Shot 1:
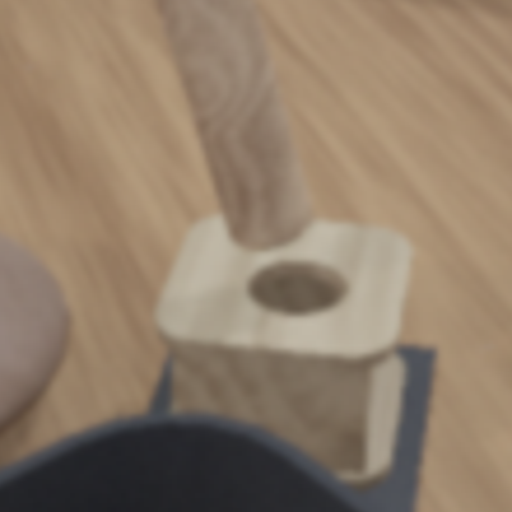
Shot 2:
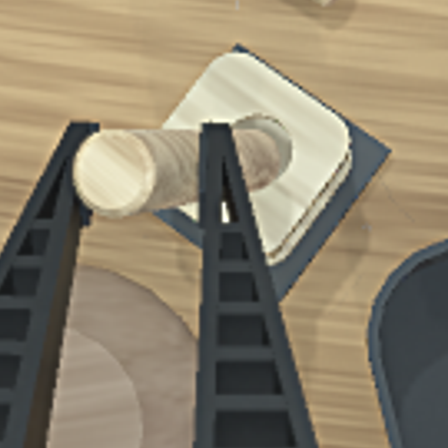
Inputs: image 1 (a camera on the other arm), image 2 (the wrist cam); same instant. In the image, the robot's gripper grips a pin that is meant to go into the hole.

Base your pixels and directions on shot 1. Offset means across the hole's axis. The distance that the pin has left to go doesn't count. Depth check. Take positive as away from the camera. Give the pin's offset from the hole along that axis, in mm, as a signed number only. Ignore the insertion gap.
-2
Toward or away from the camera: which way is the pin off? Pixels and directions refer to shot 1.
Toward the camera
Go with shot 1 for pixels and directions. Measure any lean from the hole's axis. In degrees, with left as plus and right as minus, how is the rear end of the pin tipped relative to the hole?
+15°
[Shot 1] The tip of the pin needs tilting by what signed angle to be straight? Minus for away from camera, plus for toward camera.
-4°
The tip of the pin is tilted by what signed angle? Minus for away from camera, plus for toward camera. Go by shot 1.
+4°
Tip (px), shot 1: [273, 233]
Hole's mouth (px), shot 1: [297, 287]
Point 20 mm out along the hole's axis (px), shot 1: [298, 180]
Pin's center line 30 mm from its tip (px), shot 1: [222, 58]
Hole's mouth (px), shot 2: [256, 150]
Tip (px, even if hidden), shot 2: [252, 160]
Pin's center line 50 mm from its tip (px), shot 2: [174, 167]
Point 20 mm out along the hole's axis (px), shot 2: [247, 133]
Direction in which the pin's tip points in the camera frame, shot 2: [0.28, 0.15, 0.95]
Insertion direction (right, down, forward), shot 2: [0.10, 0.35, 0.93]
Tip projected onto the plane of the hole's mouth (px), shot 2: [256, 168]
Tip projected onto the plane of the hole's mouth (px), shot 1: [273, 294]
